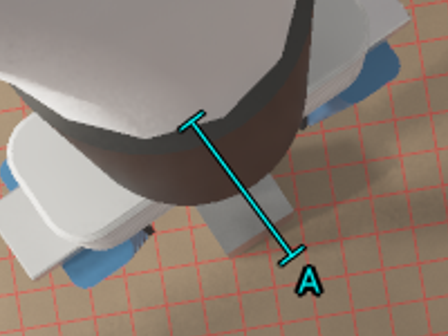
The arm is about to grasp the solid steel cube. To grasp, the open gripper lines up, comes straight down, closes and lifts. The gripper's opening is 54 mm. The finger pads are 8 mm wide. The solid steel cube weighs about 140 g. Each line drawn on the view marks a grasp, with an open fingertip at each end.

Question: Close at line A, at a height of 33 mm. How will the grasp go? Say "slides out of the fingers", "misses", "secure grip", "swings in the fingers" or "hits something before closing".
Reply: misses
